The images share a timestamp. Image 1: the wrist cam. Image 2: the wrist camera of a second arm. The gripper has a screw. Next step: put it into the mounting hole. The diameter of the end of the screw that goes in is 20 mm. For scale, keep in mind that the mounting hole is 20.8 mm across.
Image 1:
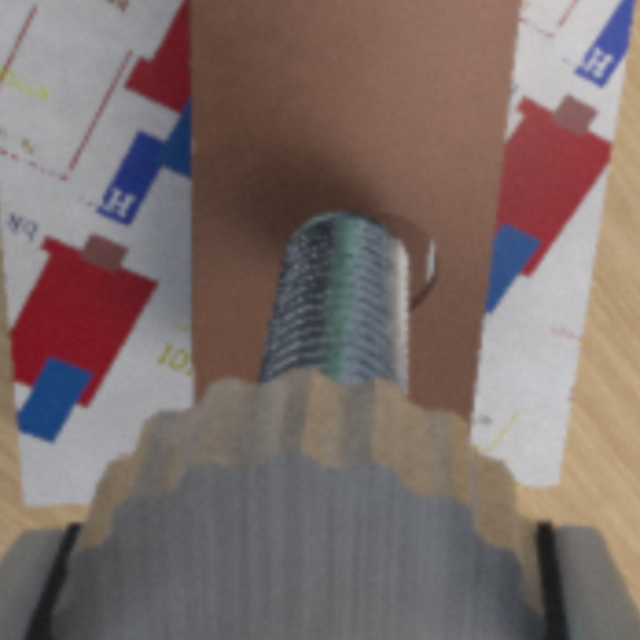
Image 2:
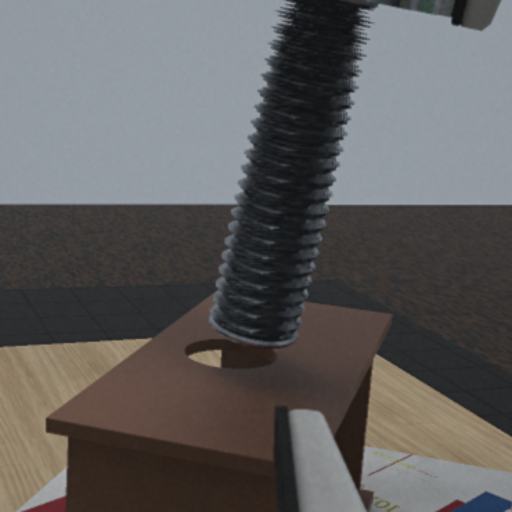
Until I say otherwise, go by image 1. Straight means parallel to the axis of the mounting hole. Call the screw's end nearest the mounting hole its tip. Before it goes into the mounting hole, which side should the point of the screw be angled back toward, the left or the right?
It should be angled back toward the left.

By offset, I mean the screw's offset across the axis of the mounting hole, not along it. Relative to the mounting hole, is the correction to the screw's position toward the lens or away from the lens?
Away from the lens

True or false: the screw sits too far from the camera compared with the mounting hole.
False

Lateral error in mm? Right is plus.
-4.3 mm

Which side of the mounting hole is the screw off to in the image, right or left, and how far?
Left, 4.3 mm

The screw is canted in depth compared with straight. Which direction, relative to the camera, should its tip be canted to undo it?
Toward the camera

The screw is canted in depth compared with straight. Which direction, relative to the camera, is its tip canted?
Away from the camera

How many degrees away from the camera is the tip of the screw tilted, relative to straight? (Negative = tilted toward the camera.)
5°
